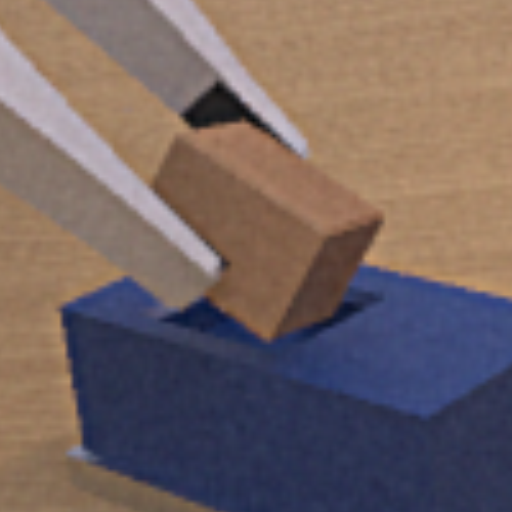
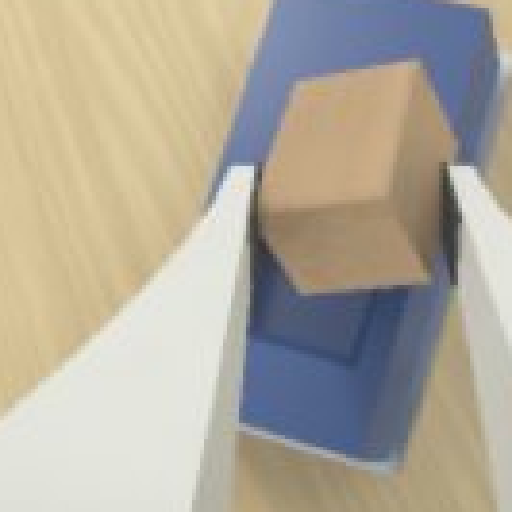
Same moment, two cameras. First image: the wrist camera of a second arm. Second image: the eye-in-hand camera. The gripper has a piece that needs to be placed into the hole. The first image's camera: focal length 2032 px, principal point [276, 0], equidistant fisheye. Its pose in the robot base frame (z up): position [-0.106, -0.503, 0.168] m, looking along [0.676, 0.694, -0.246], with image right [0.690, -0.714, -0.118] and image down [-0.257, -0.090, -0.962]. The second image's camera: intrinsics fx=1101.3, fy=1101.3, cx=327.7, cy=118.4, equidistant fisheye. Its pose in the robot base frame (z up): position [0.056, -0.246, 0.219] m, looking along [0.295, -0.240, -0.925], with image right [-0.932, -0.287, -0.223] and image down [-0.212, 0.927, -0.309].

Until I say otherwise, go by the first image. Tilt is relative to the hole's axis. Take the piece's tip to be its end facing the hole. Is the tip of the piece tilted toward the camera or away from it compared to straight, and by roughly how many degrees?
Away from the camera, 5°
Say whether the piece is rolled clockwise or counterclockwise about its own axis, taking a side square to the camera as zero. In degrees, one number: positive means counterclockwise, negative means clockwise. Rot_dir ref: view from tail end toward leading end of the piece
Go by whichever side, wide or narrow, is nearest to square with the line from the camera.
-21
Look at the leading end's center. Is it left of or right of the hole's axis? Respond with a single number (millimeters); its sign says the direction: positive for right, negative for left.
-5.0
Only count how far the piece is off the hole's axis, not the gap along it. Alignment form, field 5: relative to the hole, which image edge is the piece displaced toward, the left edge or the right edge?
Left edge
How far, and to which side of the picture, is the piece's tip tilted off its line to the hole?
32° to the left
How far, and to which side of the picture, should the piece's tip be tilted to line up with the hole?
32° to the right
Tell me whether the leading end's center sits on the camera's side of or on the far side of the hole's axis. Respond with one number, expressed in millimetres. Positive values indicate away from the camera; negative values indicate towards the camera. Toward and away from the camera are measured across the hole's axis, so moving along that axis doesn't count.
-14.3
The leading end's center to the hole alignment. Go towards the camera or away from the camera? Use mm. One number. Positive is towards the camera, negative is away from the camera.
-14.3
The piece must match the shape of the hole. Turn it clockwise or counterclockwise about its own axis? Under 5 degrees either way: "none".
Clockwise
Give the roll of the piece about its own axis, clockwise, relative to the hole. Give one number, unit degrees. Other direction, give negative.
-14
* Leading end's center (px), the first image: [228, 281]
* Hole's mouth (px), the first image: [261, 305]
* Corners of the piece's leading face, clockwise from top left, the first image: [130, 242], [193, 226], [323, 318], [265, 340]
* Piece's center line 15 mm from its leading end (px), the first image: [268, 203]
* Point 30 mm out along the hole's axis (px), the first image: [239, 139]
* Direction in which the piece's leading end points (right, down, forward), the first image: [-0.43, 0.86, 0.26]
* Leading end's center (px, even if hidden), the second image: [384, 221]
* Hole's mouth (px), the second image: [312, 256]
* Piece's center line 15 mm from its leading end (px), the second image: [349, 158]
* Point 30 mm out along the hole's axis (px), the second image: [265, 217]
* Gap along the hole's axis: 11.0 mm
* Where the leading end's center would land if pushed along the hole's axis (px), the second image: [395, 235]
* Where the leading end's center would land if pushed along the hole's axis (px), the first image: [236, 342]
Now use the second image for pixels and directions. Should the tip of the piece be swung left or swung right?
It should be swung left.
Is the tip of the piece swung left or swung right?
It's swung right.
